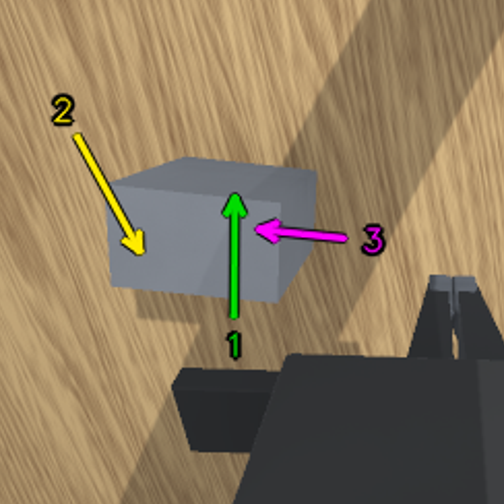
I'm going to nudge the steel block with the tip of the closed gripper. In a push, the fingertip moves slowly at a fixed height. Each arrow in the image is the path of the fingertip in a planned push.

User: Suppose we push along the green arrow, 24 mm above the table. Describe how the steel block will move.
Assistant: It slides along with almost no turn.
